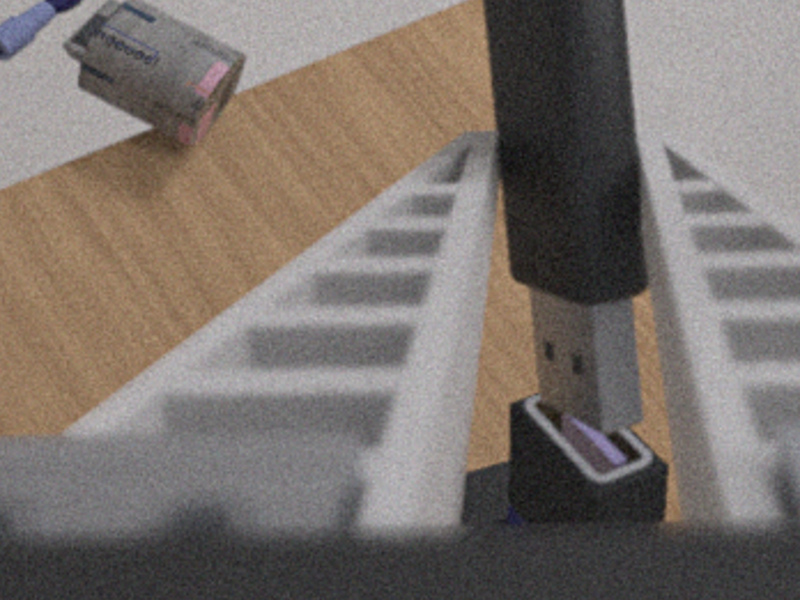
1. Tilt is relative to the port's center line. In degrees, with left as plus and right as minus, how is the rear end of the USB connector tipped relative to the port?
+7.8°
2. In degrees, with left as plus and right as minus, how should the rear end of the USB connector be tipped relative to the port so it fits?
-7.8°
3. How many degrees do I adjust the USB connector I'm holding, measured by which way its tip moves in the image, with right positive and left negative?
-7.8°
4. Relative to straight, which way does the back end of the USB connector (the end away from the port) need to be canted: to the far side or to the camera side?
Camera side
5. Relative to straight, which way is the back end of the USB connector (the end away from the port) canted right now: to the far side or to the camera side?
Far side
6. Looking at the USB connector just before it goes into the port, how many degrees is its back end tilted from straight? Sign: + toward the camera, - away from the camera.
-16.4°
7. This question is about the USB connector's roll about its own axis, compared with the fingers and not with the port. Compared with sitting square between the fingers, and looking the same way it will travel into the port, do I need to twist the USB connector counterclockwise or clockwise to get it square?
clockwise
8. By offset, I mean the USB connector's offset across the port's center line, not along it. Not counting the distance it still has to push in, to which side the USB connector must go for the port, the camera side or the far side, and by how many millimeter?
To the far side, 5.4 mm.
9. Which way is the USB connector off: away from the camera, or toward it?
toward
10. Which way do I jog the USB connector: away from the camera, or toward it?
away
